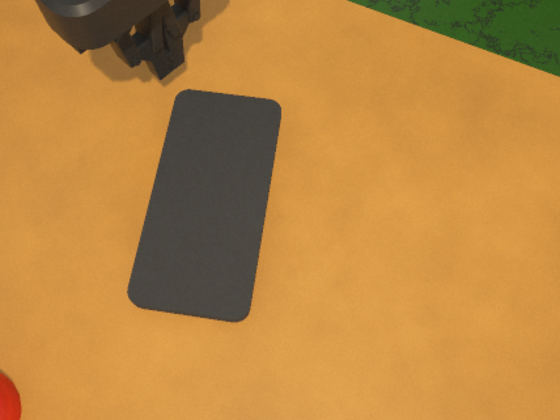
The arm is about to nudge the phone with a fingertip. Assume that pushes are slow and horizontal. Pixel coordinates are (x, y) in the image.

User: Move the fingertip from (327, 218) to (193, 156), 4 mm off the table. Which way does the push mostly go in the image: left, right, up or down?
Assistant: left

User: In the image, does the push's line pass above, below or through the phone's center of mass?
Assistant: Above it

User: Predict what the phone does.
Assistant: It slides, and turns counterclockwise by about 35° (seen from above).
